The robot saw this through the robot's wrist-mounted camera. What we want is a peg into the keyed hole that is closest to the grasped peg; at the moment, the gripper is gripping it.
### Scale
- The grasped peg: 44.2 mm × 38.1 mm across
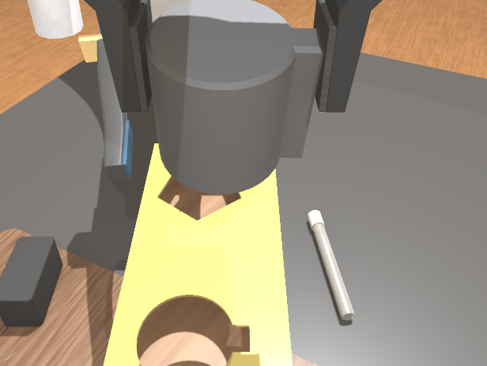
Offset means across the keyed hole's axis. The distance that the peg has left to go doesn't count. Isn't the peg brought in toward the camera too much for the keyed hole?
No
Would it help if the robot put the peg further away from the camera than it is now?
No
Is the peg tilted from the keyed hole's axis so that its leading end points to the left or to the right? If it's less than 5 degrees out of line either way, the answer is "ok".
ok
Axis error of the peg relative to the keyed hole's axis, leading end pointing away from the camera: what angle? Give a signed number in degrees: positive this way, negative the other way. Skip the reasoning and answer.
11
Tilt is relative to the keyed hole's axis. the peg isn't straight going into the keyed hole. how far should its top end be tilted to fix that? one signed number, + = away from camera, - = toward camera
+11°
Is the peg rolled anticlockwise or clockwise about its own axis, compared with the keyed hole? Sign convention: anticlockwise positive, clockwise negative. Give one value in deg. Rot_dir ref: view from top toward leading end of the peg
1
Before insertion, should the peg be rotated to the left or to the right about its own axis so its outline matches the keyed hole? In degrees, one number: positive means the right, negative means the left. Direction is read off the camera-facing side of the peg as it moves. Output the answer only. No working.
-1
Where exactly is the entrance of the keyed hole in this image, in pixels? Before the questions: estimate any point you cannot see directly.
[185, 337]
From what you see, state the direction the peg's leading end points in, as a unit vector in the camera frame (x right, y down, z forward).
[-0.03, 0.68, 0.73]
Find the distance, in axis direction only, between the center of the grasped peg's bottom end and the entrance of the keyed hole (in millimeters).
89.0
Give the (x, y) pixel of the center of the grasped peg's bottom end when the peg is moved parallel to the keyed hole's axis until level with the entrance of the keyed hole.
[223, 308]
